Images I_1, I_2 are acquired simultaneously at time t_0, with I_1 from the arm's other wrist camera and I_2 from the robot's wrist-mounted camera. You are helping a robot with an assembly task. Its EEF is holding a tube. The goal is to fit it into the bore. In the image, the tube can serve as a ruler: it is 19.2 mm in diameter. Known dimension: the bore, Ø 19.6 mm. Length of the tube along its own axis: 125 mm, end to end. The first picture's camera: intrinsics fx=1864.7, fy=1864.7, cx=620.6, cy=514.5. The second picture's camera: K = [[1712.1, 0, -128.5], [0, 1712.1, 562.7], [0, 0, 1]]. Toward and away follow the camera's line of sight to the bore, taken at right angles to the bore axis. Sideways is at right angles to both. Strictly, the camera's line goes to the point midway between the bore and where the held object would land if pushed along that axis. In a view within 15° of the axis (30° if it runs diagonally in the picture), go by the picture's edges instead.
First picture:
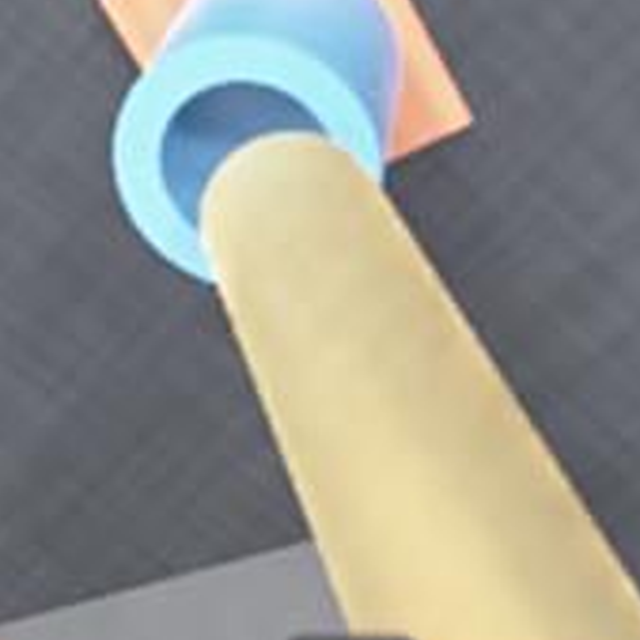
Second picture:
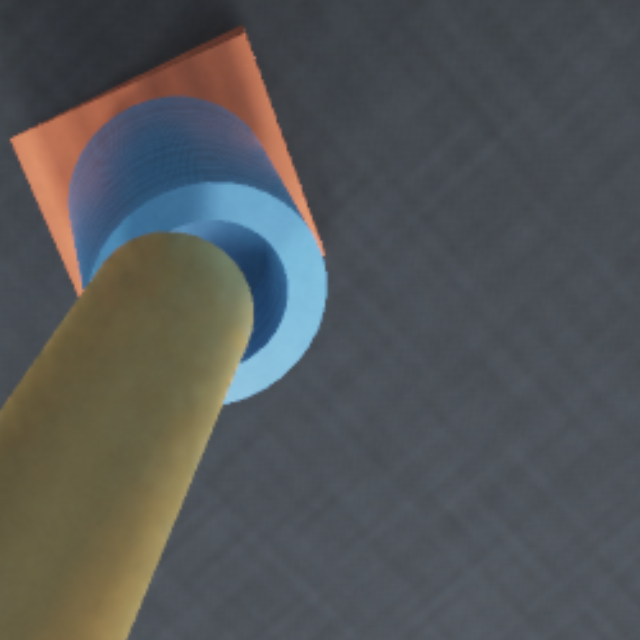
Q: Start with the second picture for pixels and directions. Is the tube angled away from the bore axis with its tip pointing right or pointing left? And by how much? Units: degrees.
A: Right, 14.8 degrees
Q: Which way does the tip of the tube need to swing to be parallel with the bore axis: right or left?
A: Left
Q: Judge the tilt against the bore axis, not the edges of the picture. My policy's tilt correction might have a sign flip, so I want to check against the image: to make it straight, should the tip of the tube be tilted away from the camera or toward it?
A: The tip should be tilted toward the camera.
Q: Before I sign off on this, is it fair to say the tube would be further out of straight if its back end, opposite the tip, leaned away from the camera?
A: No
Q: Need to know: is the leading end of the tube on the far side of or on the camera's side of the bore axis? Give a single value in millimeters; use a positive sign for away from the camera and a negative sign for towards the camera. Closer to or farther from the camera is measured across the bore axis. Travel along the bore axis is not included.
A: -4.2
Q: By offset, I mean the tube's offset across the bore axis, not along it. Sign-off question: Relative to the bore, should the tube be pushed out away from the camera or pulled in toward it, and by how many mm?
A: Out away from the camera, 4.2 mm
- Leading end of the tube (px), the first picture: [292, 220]
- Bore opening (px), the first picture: [248, 167]
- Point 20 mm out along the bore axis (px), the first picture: [222, 234]
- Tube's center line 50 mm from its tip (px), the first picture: [400, 433]
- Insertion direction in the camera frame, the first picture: [-0.04, -0.50, 0.87]
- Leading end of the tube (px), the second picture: [169, 312]
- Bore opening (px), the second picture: [206, 298]
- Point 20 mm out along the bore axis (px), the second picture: [229, 361]
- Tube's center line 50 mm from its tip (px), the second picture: [71, 491]
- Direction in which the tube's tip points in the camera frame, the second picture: [0.32, -0.45, 0.83]
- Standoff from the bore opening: 10.6 mm
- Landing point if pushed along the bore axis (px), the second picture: [159, 280]
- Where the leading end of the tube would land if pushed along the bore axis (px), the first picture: [303, 185]
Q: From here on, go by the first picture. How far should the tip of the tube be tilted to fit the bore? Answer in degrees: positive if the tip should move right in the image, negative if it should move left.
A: +15.4°
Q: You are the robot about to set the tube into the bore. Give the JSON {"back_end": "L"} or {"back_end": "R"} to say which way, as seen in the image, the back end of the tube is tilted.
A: {"back_end": "R"}
